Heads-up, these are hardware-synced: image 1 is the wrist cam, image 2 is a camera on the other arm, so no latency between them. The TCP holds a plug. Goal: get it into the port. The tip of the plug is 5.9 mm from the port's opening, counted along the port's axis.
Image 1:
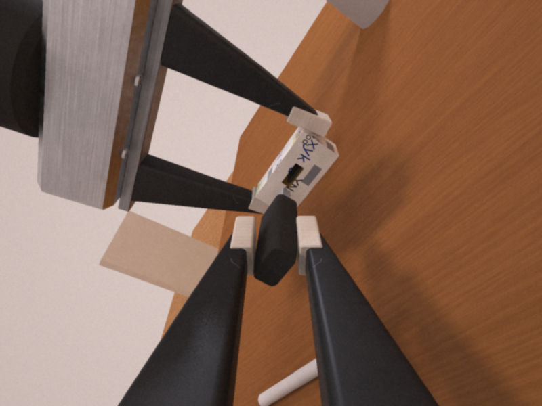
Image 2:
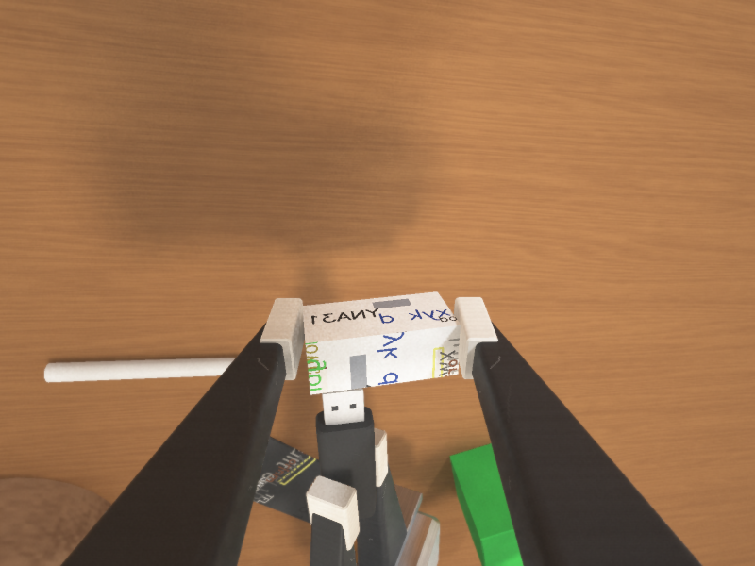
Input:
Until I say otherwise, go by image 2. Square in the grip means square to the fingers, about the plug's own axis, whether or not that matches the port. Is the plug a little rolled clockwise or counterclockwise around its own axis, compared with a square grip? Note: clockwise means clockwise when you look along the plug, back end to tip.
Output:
clockwise

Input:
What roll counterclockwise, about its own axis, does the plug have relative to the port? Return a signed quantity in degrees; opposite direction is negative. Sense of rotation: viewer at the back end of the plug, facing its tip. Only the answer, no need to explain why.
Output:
2

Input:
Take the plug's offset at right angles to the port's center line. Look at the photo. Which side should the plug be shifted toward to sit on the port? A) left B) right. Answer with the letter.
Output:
B

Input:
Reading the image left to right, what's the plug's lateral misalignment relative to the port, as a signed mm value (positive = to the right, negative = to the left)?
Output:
-11.3 mm

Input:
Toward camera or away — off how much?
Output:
0.8 mm toward the camera.
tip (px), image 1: (280, 198)
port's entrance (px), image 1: (292, 175)
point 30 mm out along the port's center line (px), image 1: (292, 206)
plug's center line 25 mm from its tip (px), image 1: (277, 227)
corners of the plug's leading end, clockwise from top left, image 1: (282, 187), (290, 191), (277, 210), (269, 205)
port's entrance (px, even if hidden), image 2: (380, 366)
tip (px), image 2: (342, 386)
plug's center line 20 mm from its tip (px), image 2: (345, 438)
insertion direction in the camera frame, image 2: [-0.02, -0.91, -0.42]
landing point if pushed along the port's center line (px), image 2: (341, 370)
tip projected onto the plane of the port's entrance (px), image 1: (280, 193)
